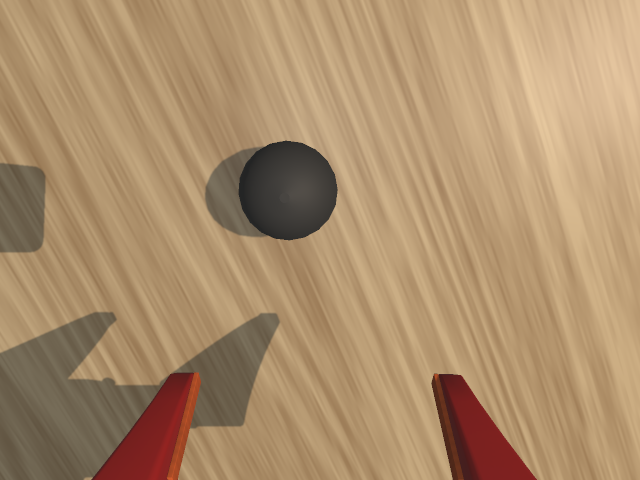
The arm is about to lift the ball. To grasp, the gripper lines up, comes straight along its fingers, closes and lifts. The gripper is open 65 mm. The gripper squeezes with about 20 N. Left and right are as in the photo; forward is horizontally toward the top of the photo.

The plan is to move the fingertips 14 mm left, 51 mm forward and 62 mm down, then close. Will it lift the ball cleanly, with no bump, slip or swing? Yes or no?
Yes
